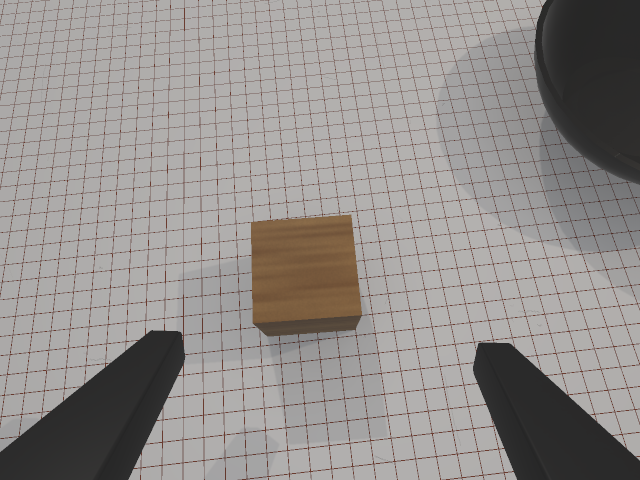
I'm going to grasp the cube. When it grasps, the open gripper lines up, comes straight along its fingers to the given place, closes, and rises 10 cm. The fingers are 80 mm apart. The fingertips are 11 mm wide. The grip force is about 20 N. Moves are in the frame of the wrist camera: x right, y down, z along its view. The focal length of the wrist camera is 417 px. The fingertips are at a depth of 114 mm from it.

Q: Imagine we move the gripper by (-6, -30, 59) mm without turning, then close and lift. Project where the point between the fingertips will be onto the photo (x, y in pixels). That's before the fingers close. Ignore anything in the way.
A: (311, 241)

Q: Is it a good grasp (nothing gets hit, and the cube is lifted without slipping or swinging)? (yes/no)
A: yes

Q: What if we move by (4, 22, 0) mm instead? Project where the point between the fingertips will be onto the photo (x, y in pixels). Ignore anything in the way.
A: (344, 432)
